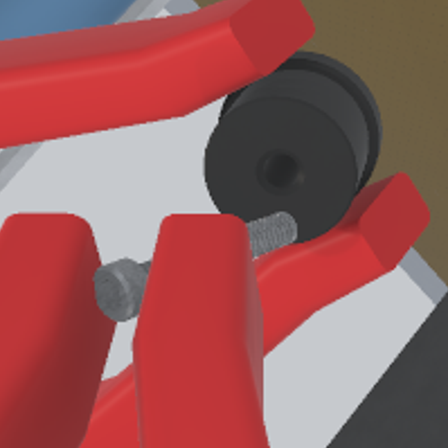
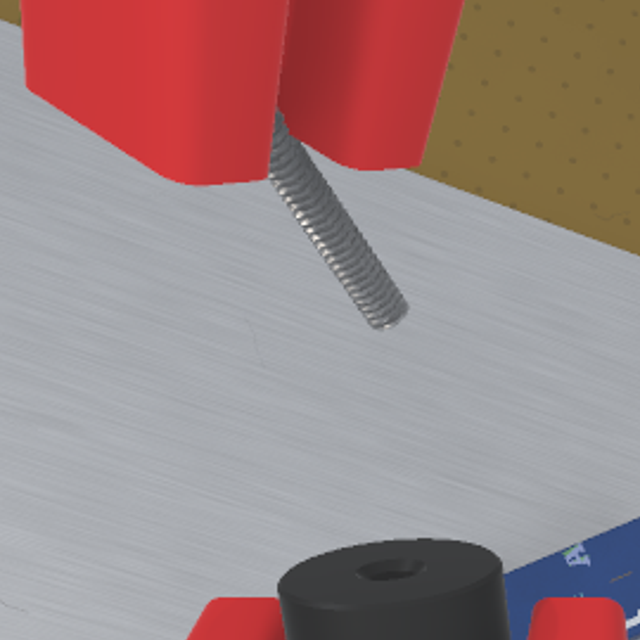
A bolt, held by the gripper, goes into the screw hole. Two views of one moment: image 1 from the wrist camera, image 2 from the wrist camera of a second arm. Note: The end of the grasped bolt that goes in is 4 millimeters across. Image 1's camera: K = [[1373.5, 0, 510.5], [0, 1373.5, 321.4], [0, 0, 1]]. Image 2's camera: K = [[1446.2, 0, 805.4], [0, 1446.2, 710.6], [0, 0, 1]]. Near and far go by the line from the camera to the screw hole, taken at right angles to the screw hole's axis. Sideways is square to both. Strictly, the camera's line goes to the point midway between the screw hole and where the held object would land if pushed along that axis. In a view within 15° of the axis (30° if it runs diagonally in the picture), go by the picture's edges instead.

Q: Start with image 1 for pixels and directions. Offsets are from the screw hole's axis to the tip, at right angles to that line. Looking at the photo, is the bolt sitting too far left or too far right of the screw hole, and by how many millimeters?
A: Too far right, 3.6 mm
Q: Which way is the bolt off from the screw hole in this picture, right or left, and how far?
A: Right, 3.6 mm
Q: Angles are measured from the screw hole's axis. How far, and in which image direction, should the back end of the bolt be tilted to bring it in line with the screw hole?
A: 29.8° to the right
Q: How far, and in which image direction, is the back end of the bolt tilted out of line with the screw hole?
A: 29.8° to the left
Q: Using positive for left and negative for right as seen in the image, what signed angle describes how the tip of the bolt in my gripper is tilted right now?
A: -29.8°
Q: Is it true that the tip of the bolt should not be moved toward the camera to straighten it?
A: Yes
